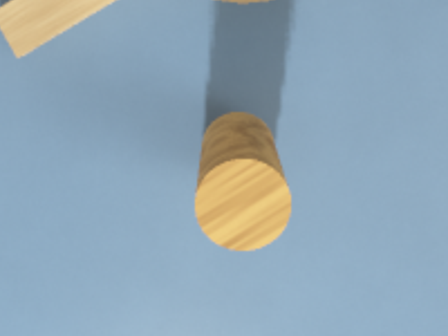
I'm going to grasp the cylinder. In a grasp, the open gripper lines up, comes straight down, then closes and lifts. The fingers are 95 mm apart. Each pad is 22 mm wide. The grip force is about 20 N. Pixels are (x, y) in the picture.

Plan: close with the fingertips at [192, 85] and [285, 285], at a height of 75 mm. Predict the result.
It's held firmly, and lifts cleanly.
